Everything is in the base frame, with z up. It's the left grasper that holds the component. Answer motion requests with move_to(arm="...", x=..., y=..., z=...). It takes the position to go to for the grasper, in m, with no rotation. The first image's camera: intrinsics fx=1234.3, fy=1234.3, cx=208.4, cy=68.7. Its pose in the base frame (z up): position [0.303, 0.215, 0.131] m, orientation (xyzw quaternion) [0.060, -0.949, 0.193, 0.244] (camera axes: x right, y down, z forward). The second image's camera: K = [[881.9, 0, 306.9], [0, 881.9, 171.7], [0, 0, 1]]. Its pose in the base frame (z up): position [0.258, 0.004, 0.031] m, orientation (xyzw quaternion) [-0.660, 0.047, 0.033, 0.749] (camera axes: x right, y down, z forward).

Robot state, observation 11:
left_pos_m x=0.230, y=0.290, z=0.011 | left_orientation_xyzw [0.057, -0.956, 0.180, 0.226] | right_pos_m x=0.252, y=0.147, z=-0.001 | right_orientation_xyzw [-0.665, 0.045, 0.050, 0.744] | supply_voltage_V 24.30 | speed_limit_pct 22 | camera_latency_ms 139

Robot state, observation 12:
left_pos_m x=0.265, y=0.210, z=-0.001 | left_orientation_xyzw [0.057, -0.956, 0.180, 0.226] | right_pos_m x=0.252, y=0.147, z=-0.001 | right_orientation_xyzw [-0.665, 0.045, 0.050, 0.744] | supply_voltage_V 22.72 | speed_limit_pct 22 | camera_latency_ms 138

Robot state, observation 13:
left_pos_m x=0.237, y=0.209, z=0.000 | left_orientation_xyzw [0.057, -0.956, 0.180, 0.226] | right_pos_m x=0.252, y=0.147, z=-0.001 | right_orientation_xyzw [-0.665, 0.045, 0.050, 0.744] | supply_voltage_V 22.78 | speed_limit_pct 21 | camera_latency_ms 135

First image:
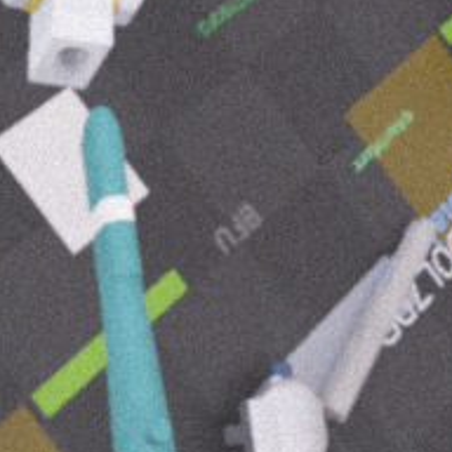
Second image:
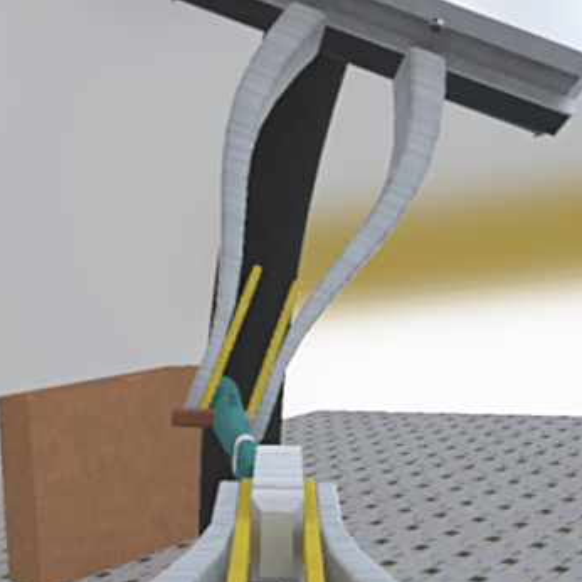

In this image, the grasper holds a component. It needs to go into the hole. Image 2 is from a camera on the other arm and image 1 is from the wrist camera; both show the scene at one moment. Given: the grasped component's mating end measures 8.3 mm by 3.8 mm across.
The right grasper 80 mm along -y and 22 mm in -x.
move_to(arm="right", x=0.230, y=0.067, z=-0.001)
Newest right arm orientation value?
[-0.665, 0.045, 0.050, 0.744]
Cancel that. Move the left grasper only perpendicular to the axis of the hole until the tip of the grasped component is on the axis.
move_to(arm="left", x=0.241, y=0.209, z=0.001)
